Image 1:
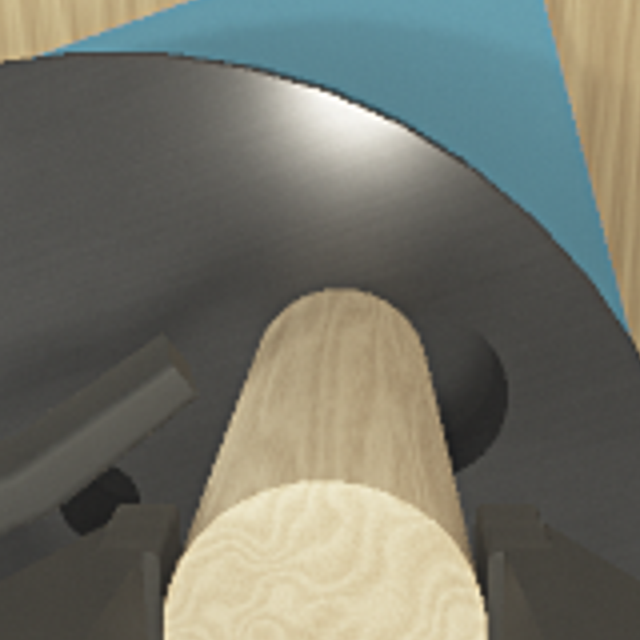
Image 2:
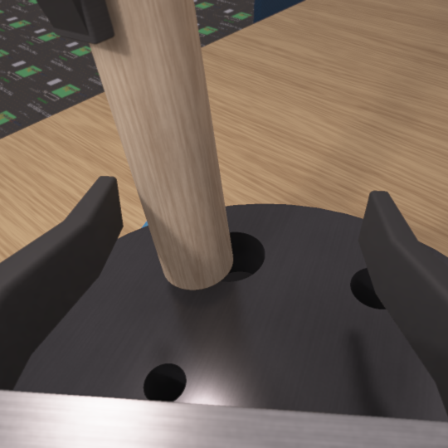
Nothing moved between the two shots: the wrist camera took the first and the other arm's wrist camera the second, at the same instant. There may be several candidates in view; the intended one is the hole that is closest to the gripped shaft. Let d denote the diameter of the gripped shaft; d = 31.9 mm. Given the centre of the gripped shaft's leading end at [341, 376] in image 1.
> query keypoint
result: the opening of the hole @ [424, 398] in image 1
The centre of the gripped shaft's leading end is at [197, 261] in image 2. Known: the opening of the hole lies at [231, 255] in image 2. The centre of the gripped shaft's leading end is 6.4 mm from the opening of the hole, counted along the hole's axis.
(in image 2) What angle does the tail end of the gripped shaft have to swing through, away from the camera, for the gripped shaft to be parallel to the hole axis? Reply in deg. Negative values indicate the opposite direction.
0
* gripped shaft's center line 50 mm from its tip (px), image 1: [336, 447]

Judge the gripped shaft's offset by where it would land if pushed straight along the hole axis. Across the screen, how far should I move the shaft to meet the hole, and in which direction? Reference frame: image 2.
15.7 mm to the right
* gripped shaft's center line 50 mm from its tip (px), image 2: [176, 171]
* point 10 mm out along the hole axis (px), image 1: [426, 411]
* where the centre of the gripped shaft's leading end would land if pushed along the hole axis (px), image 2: [200, 271]
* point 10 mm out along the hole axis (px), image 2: [228, 240]
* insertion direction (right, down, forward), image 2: [0.11, 0.74, 0.66]
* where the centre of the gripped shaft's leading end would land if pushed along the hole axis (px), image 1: [341, 369]
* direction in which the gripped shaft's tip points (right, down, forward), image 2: [0.11, 0.74, 0.66]

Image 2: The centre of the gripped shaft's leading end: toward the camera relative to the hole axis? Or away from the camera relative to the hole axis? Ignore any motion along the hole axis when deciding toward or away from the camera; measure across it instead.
toward

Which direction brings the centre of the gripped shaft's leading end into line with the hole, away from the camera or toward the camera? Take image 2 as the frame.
away
